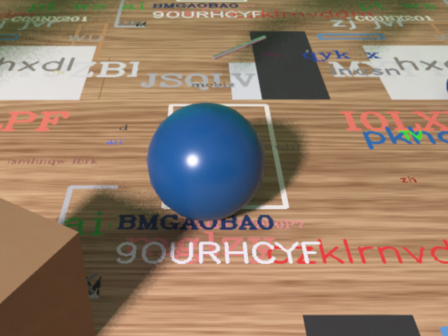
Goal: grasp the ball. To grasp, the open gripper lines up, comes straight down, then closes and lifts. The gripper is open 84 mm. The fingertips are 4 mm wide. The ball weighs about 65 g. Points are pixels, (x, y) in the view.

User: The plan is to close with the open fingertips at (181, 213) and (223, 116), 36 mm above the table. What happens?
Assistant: It's held firmly, and lifts cleanly.
